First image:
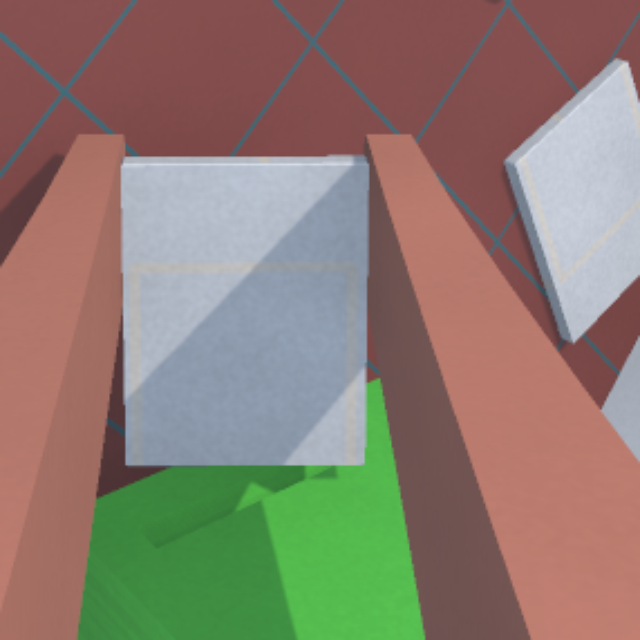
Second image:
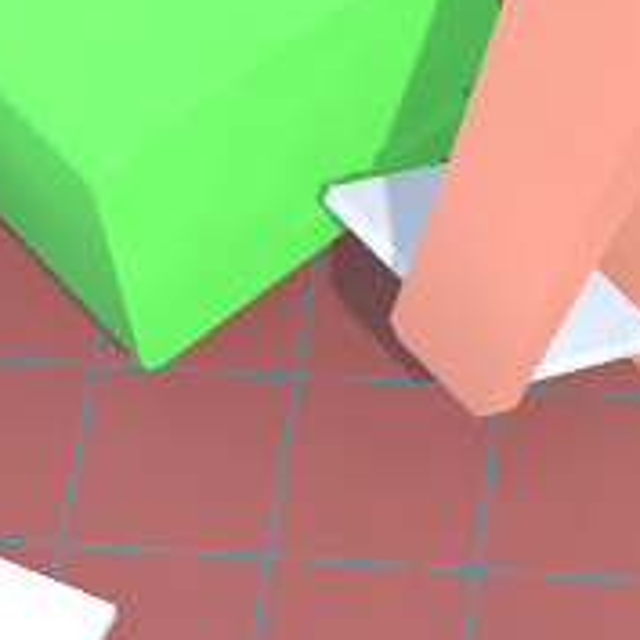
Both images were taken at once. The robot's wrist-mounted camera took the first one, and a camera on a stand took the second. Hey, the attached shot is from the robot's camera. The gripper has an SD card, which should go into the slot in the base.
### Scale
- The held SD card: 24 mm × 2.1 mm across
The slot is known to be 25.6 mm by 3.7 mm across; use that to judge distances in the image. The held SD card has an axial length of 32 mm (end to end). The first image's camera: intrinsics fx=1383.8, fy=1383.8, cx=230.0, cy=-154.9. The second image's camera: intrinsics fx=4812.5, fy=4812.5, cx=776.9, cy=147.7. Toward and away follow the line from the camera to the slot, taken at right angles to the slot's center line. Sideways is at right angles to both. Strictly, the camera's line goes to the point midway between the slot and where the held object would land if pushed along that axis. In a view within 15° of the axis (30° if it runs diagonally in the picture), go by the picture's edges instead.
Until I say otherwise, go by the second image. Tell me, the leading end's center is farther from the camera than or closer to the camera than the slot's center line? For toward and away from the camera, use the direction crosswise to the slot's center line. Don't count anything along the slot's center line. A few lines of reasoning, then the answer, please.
The second image: leading end at (402, 177), slot at (382, 158)
The first image: leading end at (245, 460), slot at (252, 489)
Let g be the gap along the axis, d the offset away from the second image's camera, and s the offset downward in the second image
s ≈ -0.1 mm
In the second image it looks 2.9 mm out along the axis: 0.88 g + 0.48 d = 2.9
In the first image it looks -0.8 mm across the axis (right is positive): -0.82 d + 0.57 s = -0.8
Solving: g = 2.8 mm, d = 0.9 mm
=> Farther
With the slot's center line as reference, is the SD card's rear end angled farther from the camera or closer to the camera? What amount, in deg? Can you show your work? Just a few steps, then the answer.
If it were straight, the SD card would be seen about 62° from end-on
It's seen about 62° from end-on
Its rear end leans 62 - 62 = 0°
=> 0°
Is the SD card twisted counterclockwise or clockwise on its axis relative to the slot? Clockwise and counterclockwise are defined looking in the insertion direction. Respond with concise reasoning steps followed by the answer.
Across its leading end, its midline runs from (398, 184) to (406, 169)
Matched to the slot, that would run from (403, 182) to (401, 171)
So it's rolled about 36° clockwise
=> Clockwise
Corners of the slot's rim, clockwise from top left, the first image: (135, 528), (337, 437), (360, 453), (156, 548)
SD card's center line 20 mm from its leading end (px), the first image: (244, 275)
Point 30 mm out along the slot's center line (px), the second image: (557, 330)
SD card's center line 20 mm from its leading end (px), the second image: (517, 290)
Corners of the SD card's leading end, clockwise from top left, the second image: (330, 185), (479, 154), (472, 168), (323, 200)
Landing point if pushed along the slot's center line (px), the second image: (386, 161)
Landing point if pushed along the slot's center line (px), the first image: (245, 486)
